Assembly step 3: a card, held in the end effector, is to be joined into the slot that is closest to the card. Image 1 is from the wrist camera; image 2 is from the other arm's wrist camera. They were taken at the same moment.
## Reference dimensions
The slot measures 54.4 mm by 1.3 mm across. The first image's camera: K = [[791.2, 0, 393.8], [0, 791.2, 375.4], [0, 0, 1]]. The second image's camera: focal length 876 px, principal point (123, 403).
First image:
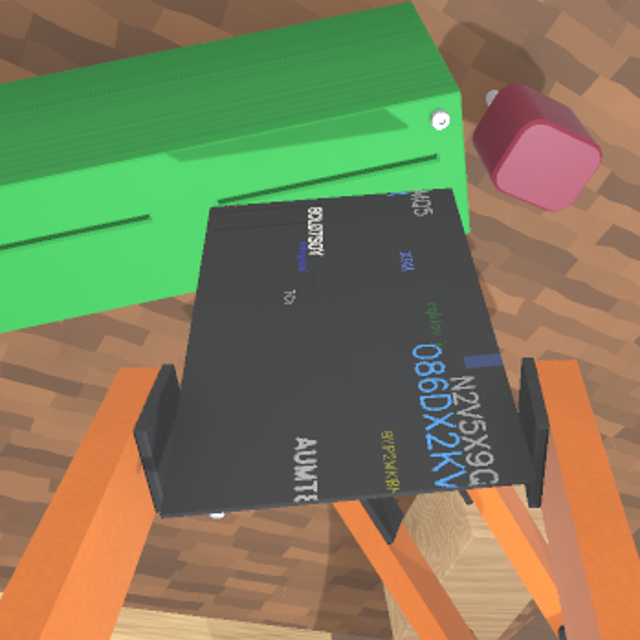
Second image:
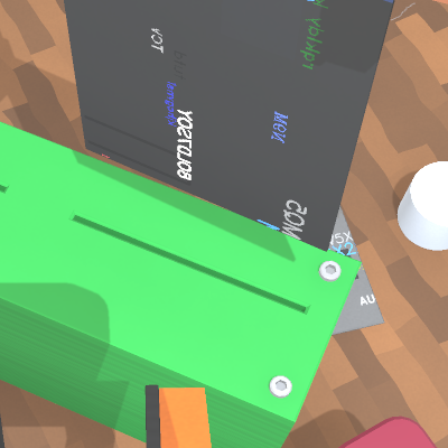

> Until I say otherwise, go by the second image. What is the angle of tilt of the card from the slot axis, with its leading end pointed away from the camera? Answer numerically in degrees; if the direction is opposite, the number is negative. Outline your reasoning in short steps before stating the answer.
If it were straight, the card would be seen about 33° from end-on
It's seen about 37° from end-on
Its tail end leans 37 - 33 = 4° further from the camera, so its leading end points nearer to the camera
So: -4
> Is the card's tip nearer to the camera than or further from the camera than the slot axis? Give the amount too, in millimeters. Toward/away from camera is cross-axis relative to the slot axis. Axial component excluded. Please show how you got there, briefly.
The second image: leading end at (202, 197), slot at (187, 261)
The first image: leading end at (331, 198), slot at (328, 180)
Let g be the gap along the axis, d the offset away from the second image's camera, and s the offset to the right in the second image
s ≈ 1.3 mm
In the second image it looks 12.8 mm out along the axis: 0.48 g + 0.88 d - 0.01 s = 12.8
In the first image it looks 4.0 mm out along the axis: 0.51 g - 0.83 d - 0.23 s = 4.0
Solving: g = 17.0 mm, d = 5.3 mm
So: 5.3 mm further
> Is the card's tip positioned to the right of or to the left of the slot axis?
right
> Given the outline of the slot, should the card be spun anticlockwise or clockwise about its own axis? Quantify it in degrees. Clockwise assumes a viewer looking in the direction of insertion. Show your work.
Across its leading end, its midline runs from (92, 150) to (320, 247)
Matched to the slot, that would run from (87, 158) to (325, 238)
So it's rolled about 5° clockwise
So: 5° anticlockwise
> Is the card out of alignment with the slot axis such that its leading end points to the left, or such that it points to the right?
right
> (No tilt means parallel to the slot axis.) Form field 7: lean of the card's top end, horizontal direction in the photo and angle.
Left, 4°
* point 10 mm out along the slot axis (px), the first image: (333, 202)
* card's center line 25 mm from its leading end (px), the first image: (335, 261)
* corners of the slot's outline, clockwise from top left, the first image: (221, 200), (432, 156), (433, 161), (223, 205)
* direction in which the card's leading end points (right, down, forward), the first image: [-0.09, -0.67, 0.74]
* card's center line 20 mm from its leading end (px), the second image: (204, 127)
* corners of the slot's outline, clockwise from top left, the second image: (79, 214), (302, 304), (300, 309), (76, 219)
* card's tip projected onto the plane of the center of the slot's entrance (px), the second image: (196, 240)
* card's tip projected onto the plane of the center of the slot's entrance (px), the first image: (323, 161)
